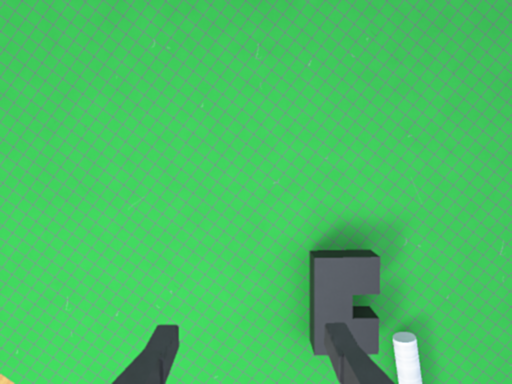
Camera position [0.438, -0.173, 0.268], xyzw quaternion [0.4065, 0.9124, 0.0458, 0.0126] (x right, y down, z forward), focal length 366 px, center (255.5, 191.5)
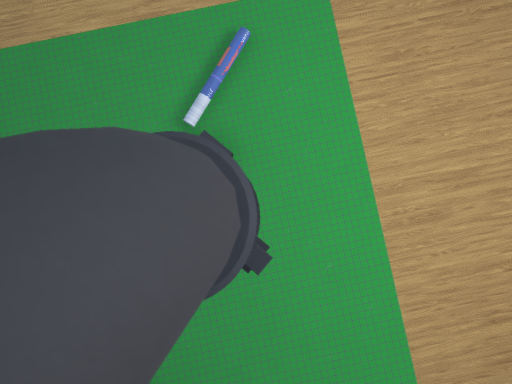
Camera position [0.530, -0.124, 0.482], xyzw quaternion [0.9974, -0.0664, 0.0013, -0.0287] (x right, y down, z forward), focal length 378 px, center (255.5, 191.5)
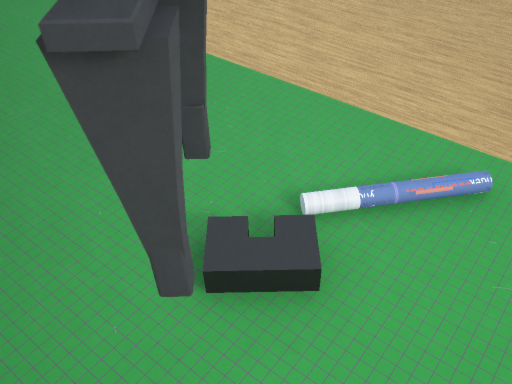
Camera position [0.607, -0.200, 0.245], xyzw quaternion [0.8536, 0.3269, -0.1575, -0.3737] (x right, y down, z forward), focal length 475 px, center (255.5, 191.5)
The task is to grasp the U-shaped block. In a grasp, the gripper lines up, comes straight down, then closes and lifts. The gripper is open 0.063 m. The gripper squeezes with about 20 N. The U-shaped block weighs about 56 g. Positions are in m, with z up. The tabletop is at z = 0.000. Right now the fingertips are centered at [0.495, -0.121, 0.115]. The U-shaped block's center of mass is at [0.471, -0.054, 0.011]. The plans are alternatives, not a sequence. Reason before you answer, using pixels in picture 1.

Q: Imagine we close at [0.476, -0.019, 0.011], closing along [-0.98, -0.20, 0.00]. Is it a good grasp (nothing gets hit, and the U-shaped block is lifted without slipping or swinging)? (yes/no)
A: Open fingertips: [349, 371] and [394, 300]
Their height above the table: 0.011 m
Way in: clear.
The fingers overlap it by 0.011 m from their tips.
They meet a corner or a slope.
That's too steep for friction to hold.
Answer: no

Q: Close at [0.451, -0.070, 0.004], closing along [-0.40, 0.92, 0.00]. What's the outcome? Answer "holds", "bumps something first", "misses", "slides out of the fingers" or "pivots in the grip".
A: Open fingertips: [301, 251] and [381, 277]
Their height above the table: 0.004 m
Way in: clear.
The fingers overlap it by 0.018 m from their tips.
Width at the pads: 0.050 m
Once gripped, the pads press on it about 10° from head-on.
Weight: about 56 g
Center of mass: [341, 301], 0.025 m horizontally from the middle of where it's gripped
The pads can hold that.
Answer: holds

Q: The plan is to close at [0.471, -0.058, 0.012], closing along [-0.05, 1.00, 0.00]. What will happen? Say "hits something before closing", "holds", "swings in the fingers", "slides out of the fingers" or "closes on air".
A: Open fingertips: [305, 271] and [371, 324]
Their height above the table: 0.012 m
Way in: a finger hits the U-shaped block at [372, 337].
Answer: hits something before closing

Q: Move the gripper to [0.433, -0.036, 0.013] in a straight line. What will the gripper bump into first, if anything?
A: Path of the gripper's tip: [251, 335] to [397, 280]
Height above the table: 0.115 m to 0.013 m
After 0.136 m, a finger hits the U-shaped block at [344, 276].
Answer: The U-shaped block

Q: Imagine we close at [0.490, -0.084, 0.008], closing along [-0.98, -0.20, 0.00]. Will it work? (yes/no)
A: Open fingertips: [271, 327] and [315, 255]
Their height above the table: 0.008 m
Way in: a finger hits the U-shaped block at [326, 262].
Answer: no

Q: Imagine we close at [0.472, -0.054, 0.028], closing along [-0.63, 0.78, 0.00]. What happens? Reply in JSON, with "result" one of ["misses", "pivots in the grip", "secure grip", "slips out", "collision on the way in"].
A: Open fingertips: [301, 309] and [393, 314]
Their height above the table: 0.028 m
Way in: clear.
Between the pads: nothing. They close 0.007 m short of it.
Answer: {"result": "misses"}

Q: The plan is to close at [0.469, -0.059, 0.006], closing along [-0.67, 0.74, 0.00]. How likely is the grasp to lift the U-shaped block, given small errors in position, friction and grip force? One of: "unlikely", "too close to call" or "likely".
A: Open fingertips: [294, 292] and [379, 291]
Their height above the table: 0.006 m
Way in: clear.
The fingers overlap it by 0.016 m from their tips.
Width at the pads: 0.045 m
Once gripped, the pads press on it head-on.
Weight: about 56 g
Center of mass: [341, 301], 0.007 m horizontally from the middle of where it's gripped
The pads can hold that.
Answer: likely

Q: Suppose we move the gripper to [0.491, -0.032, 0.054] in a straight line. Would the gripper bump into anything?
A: Path of the gripper's tip: [251, 335] to [363, 374]
Height above the table: 0.115 m to 0.054 m
Nothing is in the way.
Answer: No
